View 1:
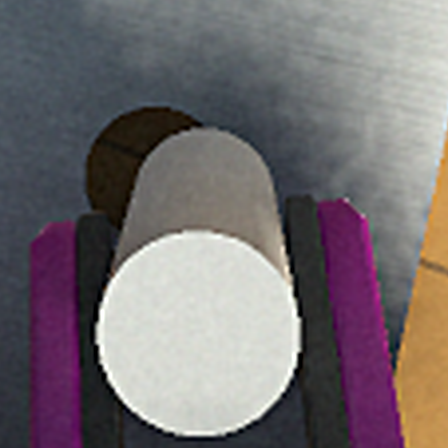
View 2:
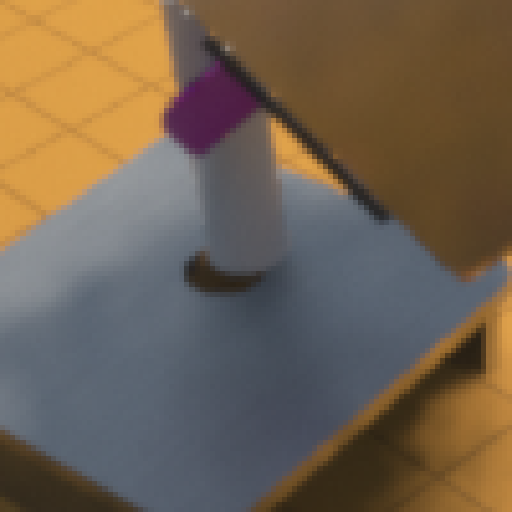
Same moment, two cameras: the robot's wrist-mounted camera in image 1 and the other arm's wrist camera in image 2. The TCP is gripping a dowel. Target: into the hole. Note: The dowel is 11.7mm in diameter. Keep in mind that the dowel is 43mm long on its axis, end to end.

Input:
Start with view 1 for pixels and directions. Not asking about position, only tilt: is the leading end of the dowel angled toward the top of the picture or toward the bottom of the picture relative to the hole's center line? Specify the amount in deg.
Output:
1 degree down

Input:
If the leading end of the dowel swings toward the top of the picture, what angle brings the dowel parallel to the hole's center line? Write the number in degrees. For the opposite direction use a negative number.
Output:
1

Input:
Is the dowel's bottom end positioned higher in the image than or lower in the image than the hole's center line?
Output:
Lower

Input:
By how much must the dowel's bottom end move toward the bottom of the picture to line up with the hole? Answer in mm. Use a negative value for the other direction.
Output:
-1.6

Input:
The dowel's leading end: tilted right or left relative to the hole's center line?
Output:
Right

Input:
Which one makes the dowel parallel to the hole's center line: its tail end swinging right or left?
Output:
Right

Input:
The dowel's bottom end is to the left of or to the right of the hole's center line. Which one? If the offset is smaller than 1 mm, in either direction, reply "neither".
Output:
Right
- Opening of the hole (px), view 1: x=155, y=177
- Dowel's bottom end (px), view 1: x=204, y=199
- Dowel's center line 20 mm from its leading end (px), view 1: x=202, y=249
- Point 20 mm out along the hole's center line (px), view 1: x=152, y=228
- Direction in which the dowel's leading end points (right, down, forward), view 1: [0.04, 0.05, 1.00]
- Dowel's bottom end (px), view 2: x=248, y=248
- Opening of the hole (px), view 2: x=225, y=268
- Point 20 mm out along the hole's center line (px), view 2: x=208, y=149
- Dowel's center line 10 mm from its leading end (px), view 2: x=238, y=190
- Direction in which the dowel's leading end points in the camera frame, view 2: [0.16, 0.75, 0.64]
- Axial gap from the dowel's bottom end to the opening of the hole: 1.1 mm
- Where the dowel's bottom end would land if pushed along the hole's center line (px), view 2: x=249, y=254
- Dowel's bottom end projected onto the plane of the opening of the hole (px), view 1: x=204, y=196

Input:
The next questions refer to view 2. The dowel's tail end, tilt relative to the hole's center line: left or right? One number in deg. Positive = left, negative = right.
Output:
2

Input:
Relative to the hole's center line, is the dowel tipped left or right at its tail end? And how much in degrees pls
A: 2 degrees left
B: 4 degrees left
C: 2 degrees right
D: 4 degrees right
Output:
A
